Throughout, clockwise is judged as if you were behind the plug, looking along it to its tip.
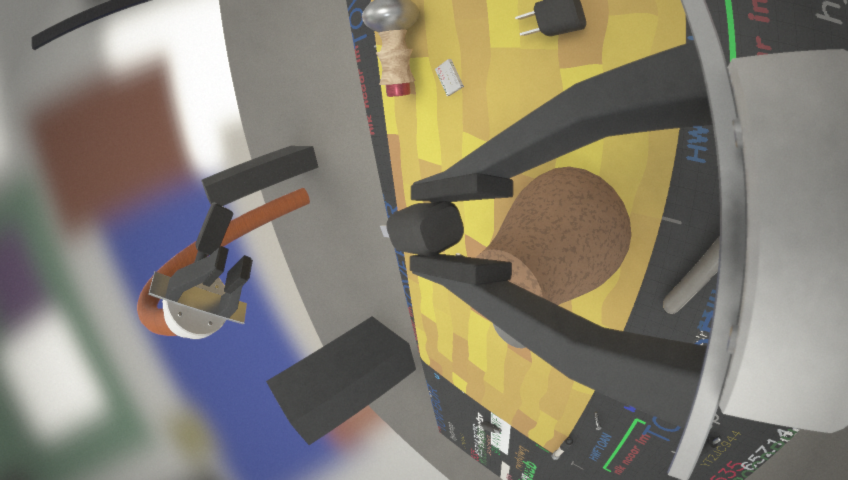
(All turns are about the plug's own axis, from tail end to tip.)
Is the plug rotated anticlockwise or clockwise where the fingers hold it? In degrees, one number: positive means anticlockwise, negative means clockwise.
+24
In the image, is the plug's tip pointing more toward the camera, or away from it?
away
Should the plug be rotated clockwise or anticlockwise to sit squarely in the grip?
clockwise
